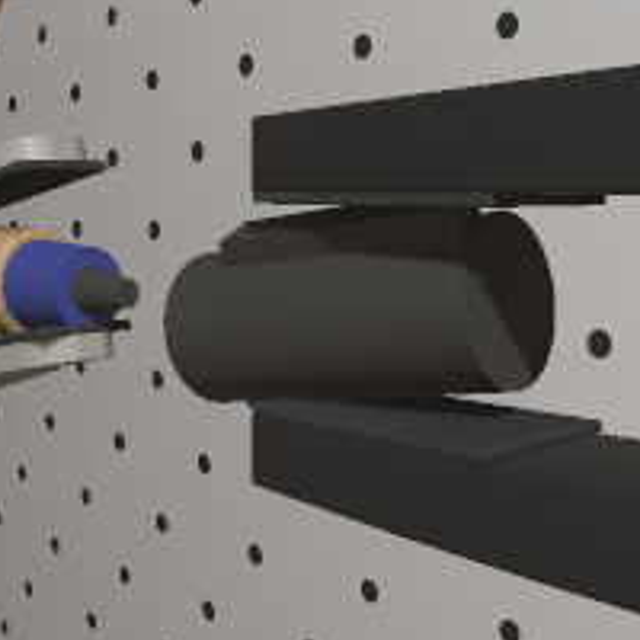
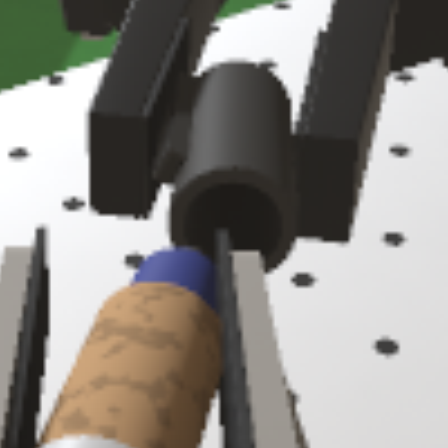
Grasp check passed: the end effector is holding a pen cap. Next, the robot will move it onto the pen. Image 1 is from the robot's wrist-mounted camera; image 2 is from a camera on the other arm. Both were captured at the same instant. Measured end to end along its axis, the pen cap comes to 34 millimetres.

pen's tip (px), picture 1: (128, 293)
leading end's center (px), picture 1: (217, 327)
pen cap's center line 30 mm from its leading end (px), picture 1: (475, 304)
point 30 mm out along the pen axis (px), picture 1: (357, 314)
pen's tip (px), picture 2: (191, 258)
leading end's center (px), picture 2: (232, 227)
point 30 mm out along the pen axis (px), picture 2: (235, 142)
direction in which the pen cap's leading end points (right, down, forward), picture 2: [-0.08, 0.44, -0.90]
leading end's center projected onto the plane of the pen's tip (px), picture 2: (216, 276)
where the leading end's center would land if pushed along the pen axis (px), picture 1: (141, 318)
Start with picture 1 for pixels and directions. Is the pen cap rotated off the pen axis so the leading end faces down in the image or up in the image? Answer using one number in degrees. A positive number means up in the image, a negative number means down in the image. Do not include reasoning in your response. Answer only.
-8.0
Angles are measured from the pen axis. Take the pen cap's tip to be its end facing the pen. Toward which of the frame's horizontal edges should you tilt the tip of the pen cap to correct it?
Toward the top edge
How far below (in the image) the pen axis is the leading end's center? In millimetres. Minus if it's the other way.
+2.4
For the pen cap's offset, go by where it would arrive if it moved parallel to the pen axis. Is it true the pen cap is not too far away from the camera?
No
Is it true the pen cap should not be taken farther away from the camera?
Yes
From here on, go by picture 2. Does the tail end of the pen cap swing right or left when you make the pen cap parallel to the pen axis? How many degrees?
right, 7.7 deg
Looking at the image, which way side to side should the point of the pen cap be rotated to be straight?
Left
